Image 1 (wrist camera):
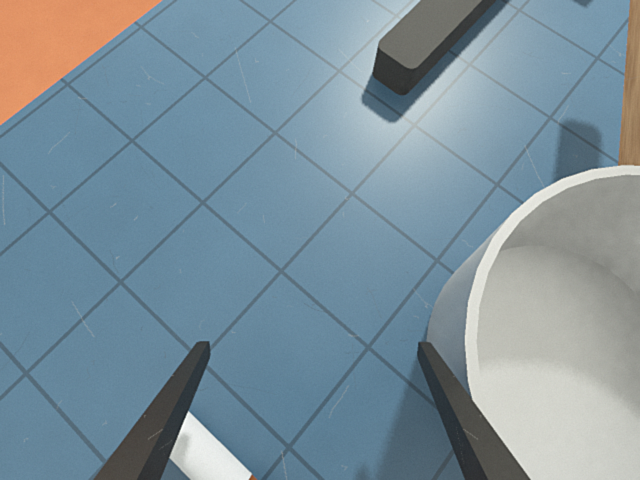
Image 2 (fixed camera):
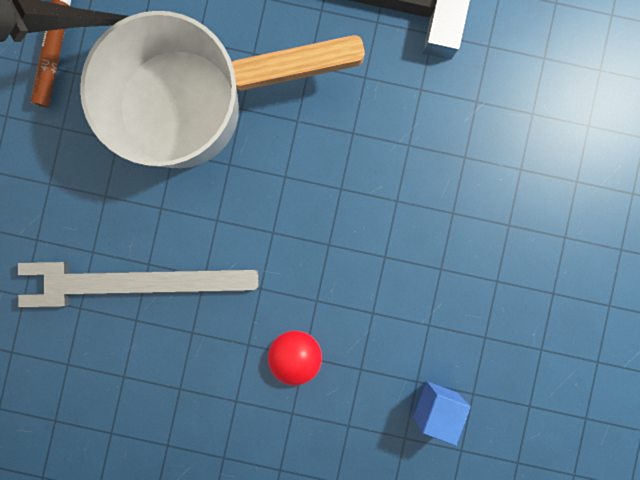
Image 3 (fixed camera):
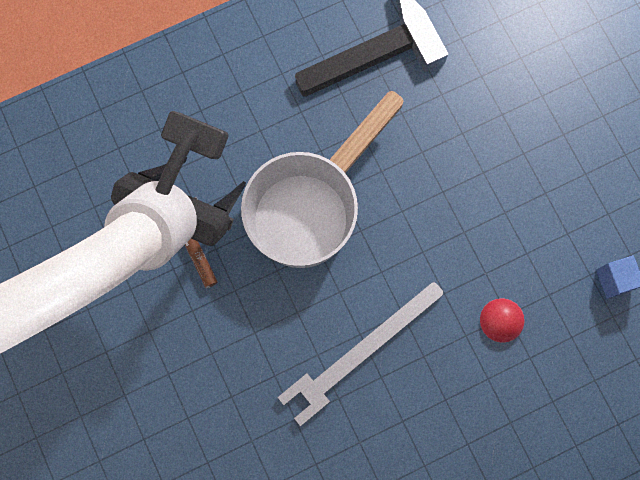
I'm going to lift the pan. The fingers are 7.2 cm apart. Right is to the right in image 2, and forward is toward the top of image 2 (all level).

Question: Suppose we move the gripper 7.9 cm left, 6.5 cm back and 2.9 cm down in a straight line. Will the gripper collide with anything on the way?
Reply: No.
